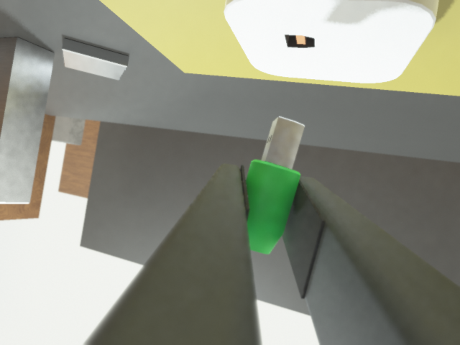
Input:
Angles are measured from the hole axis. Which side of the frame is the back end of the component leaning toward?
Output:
Left

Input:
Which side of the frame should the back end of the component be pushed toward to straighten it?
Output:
Right

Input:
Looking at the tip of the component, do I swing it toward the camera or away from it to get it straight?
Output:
Toward

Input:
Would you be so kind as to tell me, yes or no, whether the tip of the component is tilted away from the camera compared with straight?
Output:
Yes
